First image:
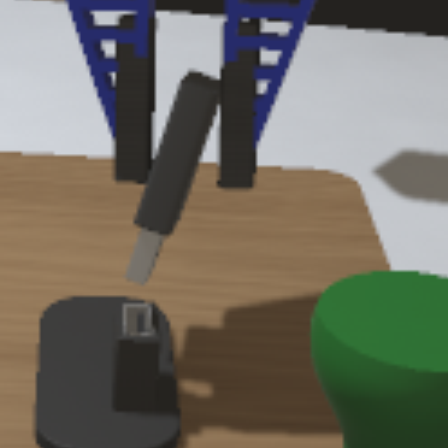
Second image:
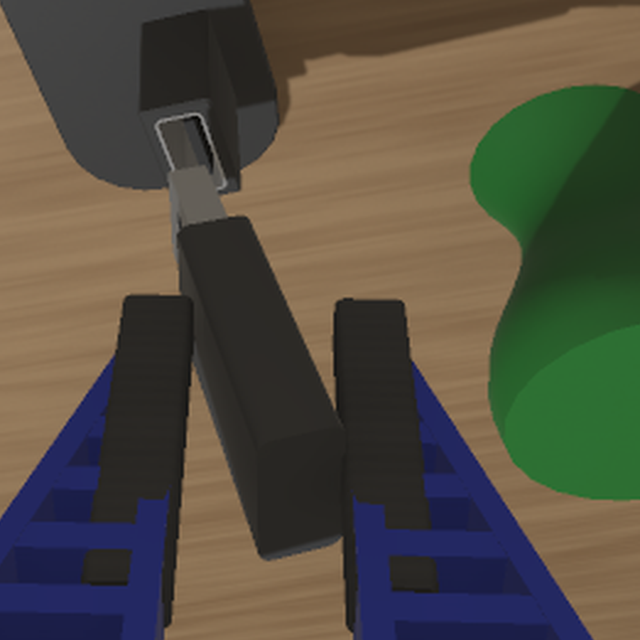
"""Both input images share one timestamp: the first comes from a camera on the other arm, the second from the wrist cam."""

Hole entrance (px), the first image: (137, 319)
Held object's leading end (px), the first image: (139, 273)
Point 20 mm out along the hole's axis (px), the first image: (143, 233)
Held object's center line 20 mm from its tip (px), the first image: (168, 186)
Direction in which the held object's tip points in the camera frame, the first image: [-0.32, 0.92, 0.22]
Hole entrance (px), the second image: (191, 155)
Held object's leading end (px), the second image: (188, 208)
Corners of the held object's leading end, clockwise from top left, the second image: (167, 170), (205, 163), (209, 245), (172, 252)
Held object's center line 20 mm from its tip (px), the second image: (233, 322)
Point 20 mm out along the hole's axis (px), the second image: (194, 280)
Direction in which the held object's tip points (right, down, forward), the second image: [-0.27, -0.50, 0.82]
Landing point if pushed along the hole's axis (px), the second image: (187, 148)
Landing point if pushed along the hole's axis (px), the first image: (136, 316)

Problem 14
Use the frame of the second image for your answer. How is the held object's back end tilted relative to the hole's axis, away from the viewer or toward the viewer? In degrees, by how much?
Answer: 8.9° toward

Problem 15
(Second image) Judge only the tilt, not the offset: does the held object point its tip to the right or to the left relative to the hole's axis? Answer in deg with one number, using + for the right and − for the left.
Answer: -12.8

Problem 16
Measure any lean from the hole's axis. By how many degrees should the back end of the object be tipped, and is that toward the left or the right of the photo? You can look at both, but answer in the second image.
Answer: 12.8°, toward the left.

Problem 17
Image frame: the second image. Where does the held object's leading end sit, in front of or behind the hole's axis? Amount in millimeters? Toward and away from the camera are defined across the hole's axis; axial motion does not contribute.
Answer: 1.2 mm in front

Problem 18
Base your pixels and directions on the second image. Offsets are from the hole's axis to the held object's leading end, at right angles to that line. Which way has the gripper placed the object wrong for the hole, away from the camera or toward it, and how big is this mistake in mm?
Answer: Toward the camera, 1.2 mm.

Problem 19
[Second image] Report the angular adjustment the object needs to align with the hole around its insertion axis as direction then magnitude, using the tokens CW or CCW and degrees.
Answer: CCW 14.0

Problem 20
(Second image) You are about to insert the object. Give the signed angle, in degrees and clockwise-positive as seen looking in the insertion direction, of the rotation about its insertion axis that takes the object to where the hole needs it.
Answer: -14.0°

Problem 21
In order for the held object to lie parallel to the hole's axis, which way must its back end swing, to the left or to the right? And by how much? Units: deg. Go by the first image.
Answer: 14.2° left

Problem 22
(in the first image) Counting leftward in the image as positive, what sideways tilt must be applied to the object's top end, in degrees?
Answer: 14.2°

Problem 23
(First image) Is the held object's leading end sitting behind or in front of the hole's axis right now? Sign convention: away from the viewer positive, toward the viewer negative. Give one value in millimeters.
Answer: 1.3

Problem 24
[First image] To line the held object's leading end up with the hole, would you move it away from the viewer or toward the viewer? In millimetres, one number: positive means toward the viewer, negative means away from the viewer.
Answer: 1.3
